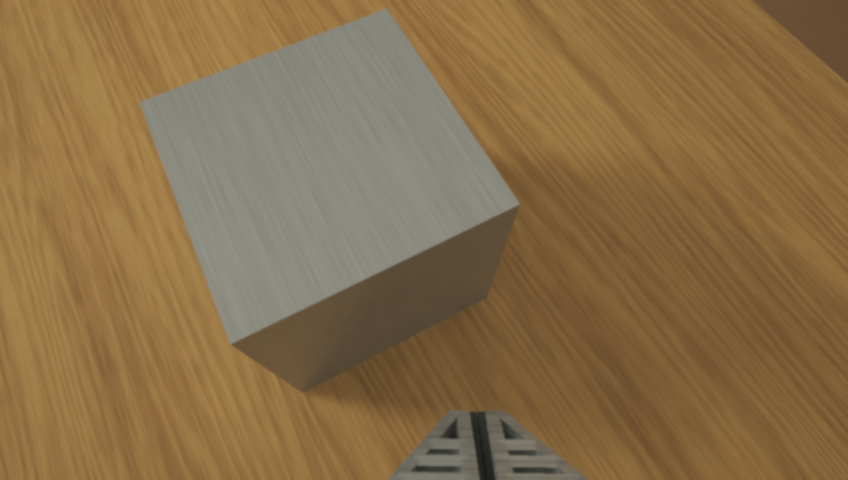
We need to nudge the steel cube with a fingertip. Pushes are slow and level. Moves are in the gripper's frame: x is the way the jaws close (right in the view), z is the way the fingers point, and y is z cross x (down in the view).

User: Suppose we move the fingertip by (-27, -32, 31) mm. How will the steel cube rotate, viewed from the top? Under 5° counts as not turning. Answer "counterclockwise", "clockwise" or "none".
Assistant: none

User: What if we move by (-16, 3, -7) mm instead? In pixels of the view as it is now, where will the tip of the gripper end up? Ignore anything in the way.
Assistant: (393, 468)

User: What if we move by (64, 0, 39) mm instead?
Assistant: (704, 331)
